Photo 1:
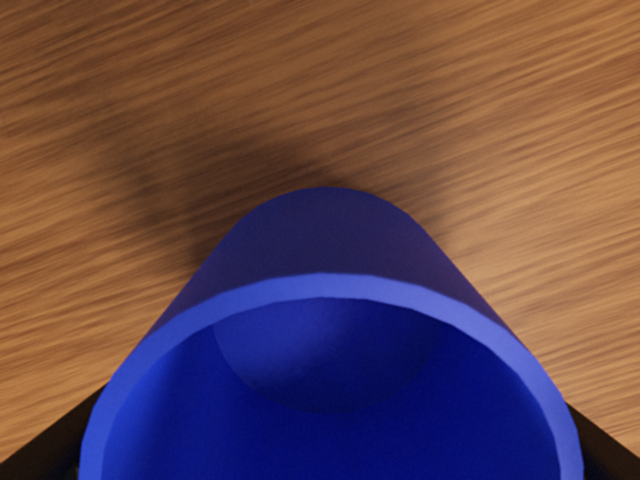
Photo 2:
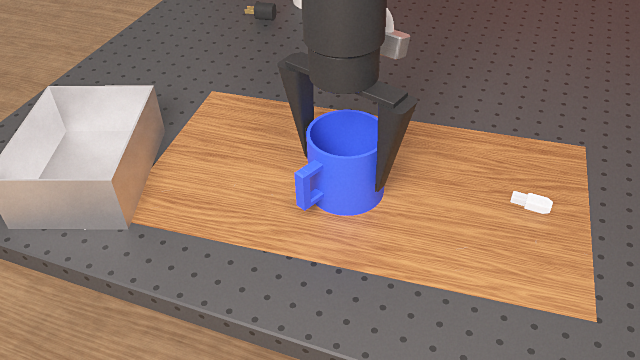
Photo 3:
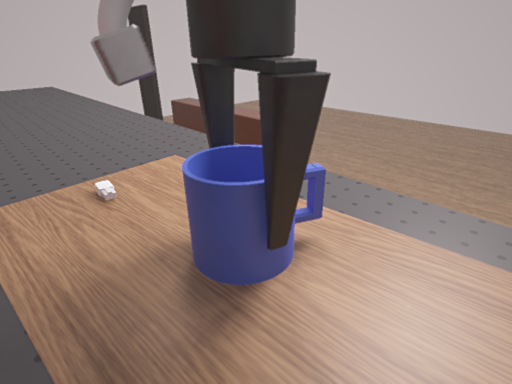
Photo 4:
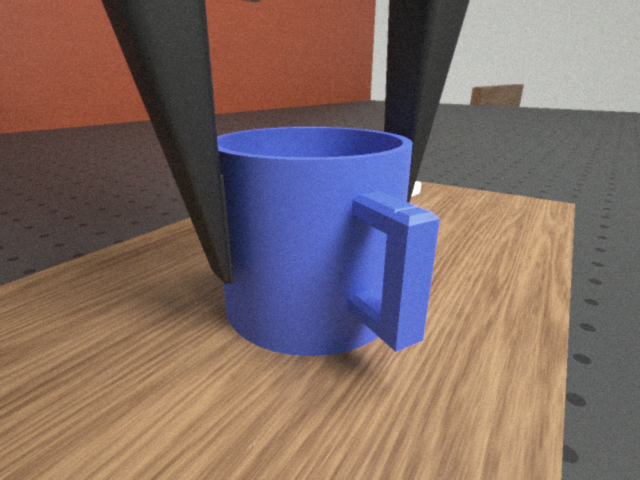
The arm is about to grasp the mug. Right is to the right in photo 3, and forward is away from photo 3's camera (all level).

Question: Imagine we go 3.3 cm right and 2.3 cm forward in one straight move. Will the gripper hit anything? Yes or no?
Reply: No
